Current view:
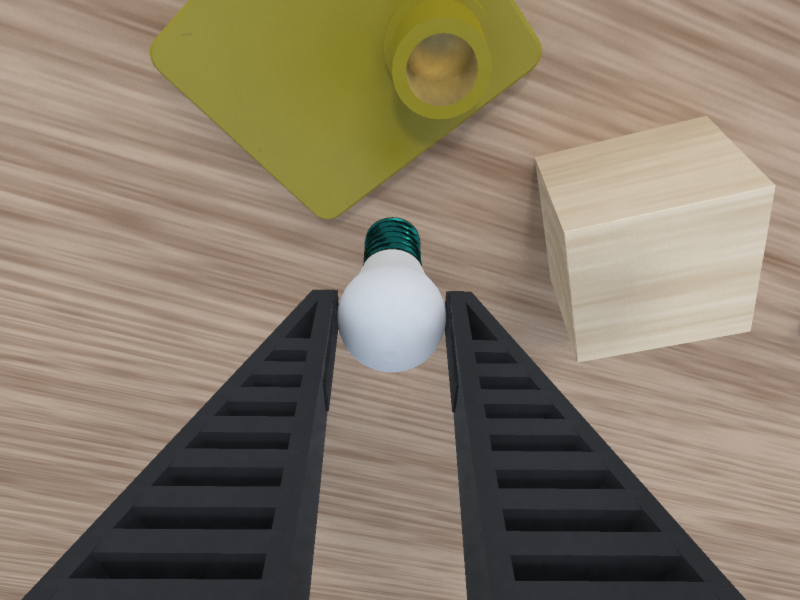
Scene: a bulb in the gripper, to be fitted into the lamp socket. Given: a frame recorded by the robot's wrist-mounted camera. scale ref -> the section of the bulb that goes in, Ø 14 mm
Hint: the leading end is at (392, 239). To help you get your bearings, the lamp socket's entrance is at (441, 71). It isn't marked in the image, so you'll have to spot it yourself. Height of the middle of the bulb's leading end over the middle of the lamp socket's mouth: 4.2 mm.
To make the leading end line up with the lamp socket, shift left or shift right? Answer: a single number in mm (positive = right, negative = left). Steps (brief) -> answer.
Leading end at (392, 239), lamp socket at (441, 71)
Gap along the axis ≈ 4.2 mm
Pushed straight in, it lands at (392, 230)
Its miss has a component of 56.4 px left
Scale that way ≈ 4.33 px/mm
Offset = 56.4 / 4.33 = 13.0 mm
Answer: 13.0
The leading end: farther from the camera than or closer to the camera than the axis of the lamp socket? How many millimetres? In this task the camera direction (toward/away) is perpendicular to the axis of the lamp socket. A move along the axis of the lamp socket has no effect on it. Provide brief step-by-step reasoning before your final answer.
Leading end at (392, 239), lamp socket at (441, 71)
Gap along the axis ≈ 4.2 mm
Pushed straight in, it lands at (392, 230)
Its miss has a component of 154.3 px farther from the camera
Scale that way ≈ 3.98 px/mm
Offset = 154.3 / 3.98 = 38.8 mm
Answer: Farther, 38.8 mm
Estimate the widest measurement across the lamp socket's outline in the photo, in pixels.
74 px
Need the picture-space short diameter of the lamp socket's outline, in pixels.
70 px
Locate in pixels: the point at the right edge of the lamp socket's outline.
(477, 68)
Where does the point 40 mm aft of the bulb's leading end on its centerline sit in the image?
(391, 356)
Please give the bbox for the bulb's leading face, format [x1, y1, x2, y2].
[365, 216, 419, 261]
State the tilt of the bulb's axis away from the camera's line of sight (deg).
35°
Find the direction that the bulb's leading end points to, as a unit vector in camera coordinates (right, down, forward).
[0.00, -0.65, 0.76]
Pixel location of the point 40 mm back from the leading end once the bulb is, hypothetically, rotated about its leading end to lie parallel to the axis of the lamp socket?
(391, 356)
